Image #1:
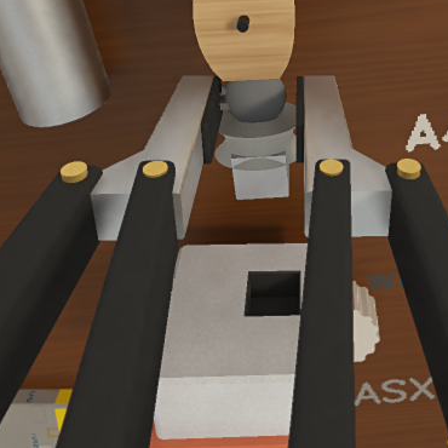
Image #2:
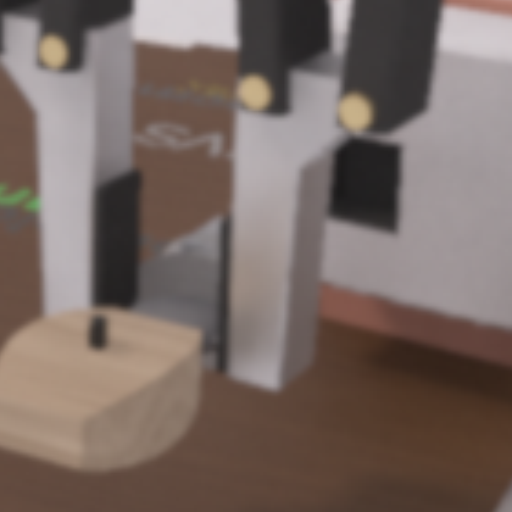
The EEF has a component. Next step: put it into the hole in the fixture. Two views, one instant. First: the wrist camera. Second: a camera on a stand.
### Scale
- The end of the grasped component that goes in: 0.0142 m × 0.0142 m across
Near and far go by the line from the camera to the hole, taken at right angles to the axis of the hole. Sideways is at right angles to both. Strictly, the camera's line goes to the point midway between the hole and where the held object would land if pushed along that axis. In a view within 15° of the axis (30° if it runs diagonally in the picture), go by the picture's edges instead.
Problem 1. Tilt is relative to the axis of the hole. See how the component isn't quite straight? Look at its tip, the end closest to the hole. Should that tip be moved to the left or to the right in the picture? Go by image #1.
Left
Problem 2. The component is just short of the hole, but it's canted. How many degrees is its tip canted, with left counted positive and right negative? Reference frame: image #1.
-4°
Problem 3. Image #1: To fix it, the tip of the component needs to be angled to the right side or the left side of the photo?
It needs to be angled to the left side.
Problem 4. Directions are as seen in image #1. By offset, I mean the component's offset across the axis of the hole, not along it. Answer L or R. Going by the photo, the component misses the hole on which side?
L
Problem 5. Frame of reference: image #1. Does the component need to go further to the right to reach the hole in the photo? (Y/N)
Y
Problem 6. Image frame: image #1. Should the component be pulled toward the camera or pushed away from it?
pulled
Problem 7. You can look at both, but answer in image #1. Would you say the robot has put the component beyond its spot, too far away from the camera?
Yes
